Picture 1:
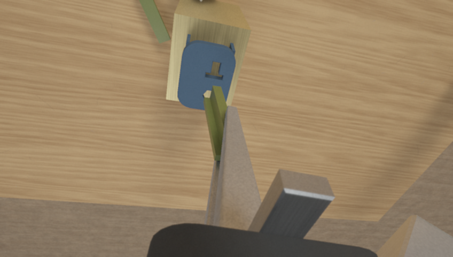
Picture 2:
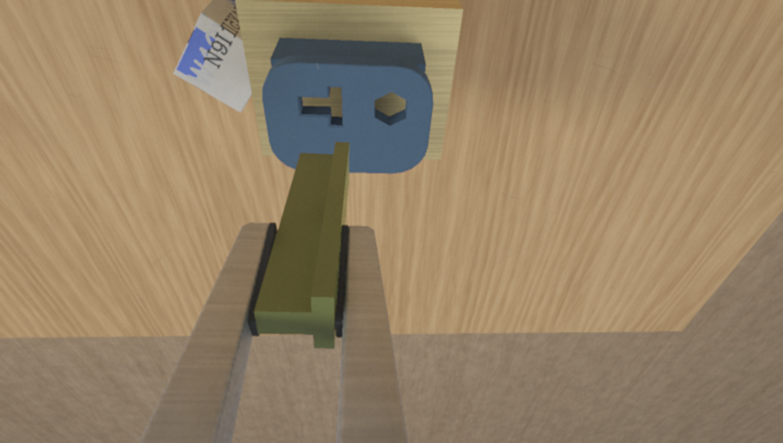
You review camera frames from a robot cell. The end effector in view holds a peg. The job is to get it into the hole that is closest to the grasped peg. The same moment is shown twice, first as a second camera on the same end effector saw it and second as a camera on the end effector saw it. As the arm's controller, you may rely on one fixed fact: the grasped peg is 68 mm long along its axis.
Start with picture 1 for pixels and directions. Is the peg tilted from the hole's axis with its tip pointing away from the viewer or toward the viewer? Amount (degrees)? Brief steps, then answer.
Tip at x=214, y=94
30 mm back along its center line: x=220, y=115
If it were straight, that would be at x=215, y=115
The difference has a component of 0.9 px away from the viewer
At about 1.17 px/mm, that's 0.9 / 1.17 = 0.8 mm
Its back end leans asin(0.8 / 30) = 2° that way, so its tip points toward the viewer
=> 2 degrees toward
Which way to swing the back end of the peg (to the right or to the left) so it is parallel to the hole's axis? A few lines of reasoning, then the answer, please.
Tip at x=214, y=94
30 mm back along its center line: x=220, y=115
If it were straight, that would be at x=215, y=115
The difference has a component of 4.3 px to the right
At about 1.4 px/mm, that's 4.3 / 1.4 = 3.1 mm
Its back end leans asin(3.1 / 30) = 6° that way, so its tip points to the left
=> Left
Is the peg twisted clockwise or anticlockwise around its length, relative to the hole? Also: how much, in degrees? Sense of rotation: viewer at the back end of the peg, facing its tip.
1 degree clockwise
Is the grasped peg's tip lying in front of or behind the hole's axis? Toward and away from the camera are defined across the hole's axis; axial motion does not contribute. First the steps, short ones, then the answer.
Picture 1: tip at x=214, y=94, hole at x=215, y=71
Picture 2: tip at x=325, y=163, hole at x=321, y=107
Let g be the gap along the axis, d the offset away from picture 1's camera, and s the offset to the right in picture 1
s ≈ -2.0 mm
In picture 1 it looks 18.5 mm out along the axis: 0.41 g + 0.91 d + 0.01 s = 18.5
In picture 2 it looks 17.2 mm out along the axis: 0.48 g - 0.41 d - 0.78 s = 17.2
Solving: g = 36.1 mm, d = 4.1 mm
=> Behind
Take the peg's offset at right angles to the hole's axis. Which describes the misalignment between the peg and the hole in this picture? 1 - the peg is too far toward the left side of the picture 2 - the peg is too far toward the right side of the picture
1
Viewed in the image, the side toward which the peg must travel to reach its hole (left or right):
Right
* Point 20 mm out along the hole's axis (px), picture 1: x=216, y=80
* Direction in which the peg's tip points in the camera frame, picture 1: [-0.17, -0.61, 0.78]
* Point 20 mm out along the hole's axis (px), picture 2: x=315, y=134
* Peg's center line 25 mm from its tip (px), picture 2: x=317, y=205
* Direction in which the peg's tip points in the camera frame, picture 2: [-0.03, -0.59, 0.80]
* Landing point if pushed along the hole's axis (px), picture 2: x=332, y=109
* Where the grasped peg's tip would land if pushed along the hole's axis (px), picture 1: x=213, y=75
